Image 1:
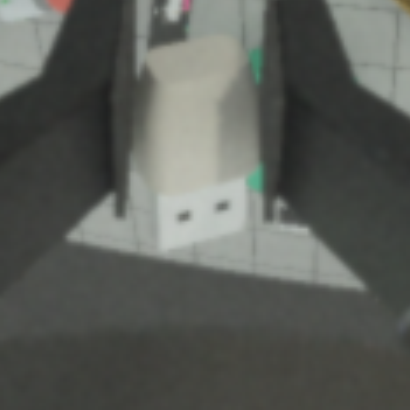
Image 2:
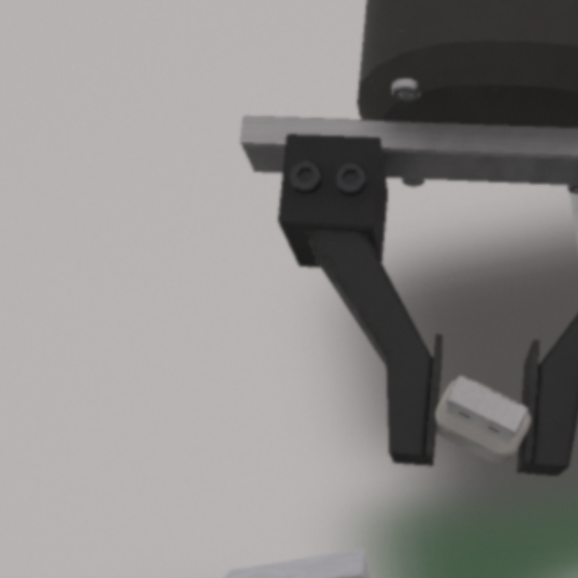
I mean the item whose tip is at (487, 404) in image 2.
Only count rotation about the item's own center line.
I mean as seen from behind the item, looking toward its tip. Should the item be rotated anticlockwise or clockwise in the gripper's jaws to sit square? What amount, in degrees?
22° clockwise
